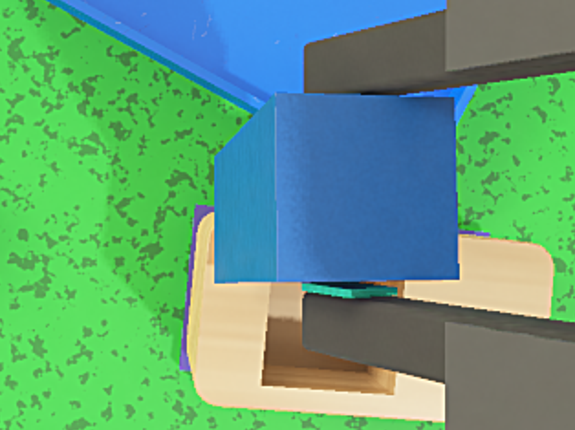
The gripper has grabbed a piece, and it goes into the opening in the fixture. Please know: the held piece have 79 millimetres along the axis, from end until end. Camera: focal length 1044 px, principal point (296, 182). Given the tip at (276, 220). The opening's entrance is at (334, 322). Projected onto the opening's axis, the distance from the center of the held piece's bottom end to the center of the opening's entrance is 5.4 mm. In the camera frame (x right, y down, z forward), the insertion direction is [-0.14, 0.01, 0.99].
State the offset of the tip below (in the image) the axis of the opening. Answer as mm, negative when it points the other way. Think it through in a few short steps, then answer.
Tip at (276, 220), opening at (334, 322)
Gap along the axis ≈ 5.4 mm
Pushed straight in, it lands at (273, 219)
Its miss has a component of 103.9 px toward the top of the picture
Scale that way ≈ 4.37 px/mm
Offset = 103.9 / 4.37 = 23.8 mm
Final answer: -23.8

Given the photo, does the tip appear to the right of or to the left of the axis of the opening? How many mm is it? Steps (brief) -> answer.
Tip at (276, 220), opening at (334, 322)
Gap along the axis ≈ 5.4 mm
Pushed straight in, it lands at (273, 219)
Its miss has a component of 60.7 px to the left
Scale that way ≈ 4.32 px/mm
Offset = 60.7 / 4.32 = 14.1 mm
Final answer: left, 14.1 mm

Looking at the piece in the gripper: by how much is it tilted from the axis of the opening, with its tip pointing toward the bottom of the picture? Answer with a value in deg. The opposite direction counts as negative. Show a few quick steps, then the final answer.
Tip at (276, 220)
50 mm back along its center line: (325, 202)
If it were straight, that would be at (310, 226)
The difference has a component of 24.2 px toward the top of the picture
At about 5.68 px/mm, that's 24.2 / 5.68 = 4.3 mm
Its rear end leans asin(4.3 / 50) = 5° that way, so its tip points toward the bottom of the picture
Final answer: 5

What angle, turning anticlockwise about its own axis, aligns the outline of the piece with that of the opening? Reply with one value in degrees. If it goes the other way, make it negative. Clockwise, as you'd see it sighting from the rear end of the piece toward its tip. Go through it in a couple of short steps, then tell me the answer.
Across its tip, its midline runs from (276, 157) to (277, 282)
Matched to the opening, that would run from (281, 158) to (271, 282)
So it's rolled about 5° anticlockwise
Final answer: -5
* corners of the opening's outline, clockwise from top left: (274, 248), (406, 261), (394, 395), (260, 385)
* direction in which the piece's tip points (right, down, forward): [-0.19, 0.10, 0.98]
